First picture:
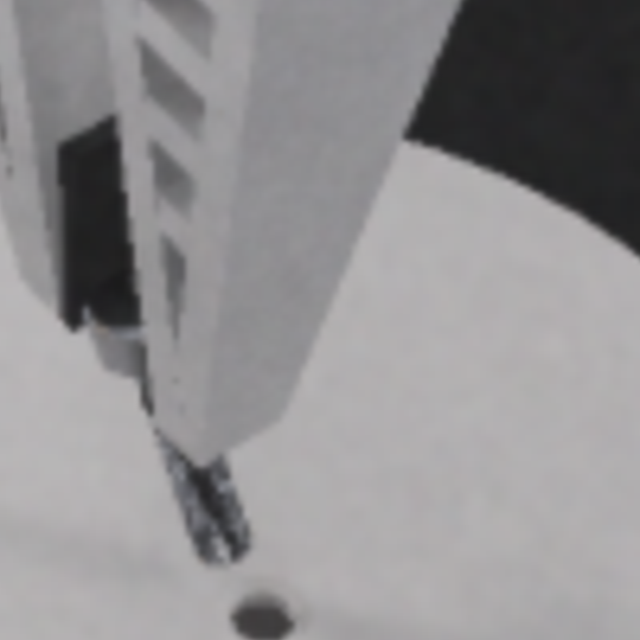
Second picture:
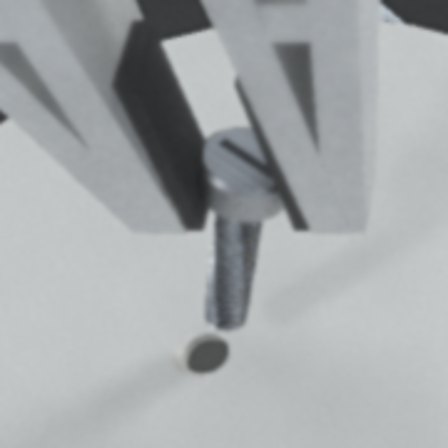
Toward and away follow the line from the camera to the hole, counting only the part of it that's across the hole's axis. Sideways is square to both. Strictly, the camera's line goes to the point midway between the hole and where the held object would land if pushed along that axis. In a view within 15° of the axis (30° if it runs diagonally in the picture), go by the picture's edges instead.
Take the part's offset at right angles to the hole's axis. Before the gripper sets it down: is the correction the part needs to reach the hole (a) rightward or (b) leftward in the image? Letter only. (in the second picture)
b
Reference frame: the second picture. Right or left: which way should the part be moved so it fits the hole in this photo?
left
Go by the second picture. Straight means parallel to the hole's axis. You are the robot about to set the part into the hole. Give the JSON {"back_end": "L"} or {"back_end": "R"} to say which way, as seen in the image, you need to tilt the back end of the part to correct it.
{"back_end": "L"}
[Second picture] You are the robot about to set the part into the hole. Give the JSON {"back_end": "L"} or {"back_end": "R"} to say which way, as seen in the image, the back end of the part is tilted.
{"back_end": "R"}
